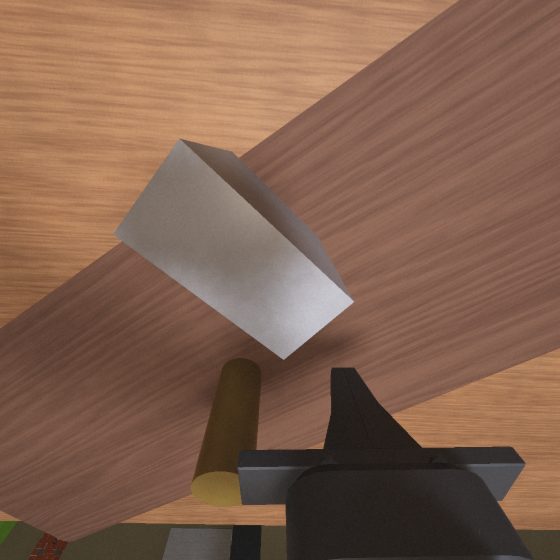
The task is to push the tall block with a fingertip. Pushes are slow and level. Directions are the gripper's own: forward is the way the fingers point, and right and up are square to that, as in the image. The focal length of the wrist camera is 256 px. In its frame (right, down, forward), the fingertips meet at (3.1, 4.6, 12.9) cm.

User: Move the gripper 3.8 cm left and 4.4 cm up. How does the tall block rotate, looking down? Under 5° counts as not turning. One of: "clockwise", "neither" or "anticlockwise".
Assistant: clockwise

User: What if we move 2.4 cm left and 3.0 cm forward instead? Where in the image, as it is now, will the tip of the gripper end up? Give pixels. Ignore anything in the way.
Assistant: (291, 335)

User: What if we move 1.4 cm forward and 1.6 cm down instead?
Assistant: (333, 374)

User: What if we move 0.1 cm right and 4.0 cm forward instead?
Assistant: (328, 325)

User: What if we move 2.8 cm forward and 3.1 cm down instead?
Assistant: (327, 376)

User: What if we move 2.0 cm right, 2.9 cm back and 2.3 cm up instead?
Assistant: (422, 383)

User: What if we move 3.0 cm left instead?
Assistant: (282, 372)

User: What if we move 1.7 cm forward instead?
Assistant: (334, 349)
